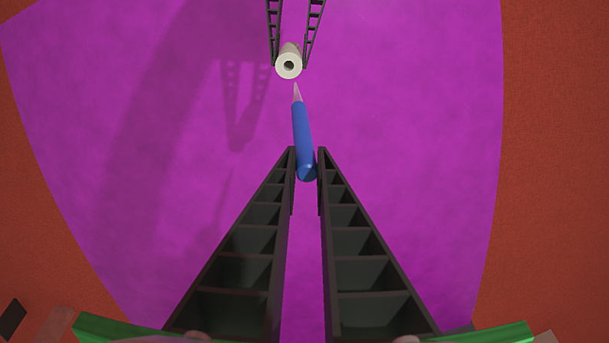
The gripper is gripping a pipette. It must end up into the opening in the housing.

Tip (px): (295, 83)
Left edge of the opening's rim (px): (283, 65)
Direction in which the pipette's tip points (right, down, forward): [-0.09, -0.50, 0.86]
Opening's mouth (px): (288, 65)
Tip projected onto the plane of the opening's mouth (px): (295, 75)
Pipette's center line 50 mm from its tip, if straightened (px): (294, 102)
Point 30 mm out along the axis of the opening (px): (287, 73)
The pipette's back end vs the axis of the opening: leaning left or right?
Right
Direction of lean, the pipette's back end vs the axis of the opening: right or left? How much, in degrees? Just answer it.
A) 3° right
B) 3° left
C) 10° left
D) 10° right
A
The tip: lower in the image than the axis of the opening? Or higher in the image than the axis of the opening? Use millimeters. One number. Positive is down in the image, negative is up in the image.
8.3
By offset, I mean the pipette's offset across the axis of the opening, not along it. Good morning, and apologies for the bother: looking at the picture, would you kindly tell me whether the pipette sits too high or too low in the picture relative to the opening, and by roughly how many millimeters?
Too low, by 8.3 mm
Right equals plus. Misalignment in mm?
5.7 mm
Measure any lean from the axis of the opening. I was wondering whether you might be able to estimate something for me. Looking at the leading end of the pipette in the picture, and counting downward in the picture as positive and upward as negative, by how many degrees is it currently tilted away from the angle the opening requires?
-5°
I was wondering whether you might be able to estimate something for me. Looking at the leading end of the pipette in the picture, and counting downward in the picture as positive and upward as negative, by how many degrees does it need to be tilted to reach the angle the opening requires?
+5°
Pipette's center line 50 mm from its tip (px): (298, 109)
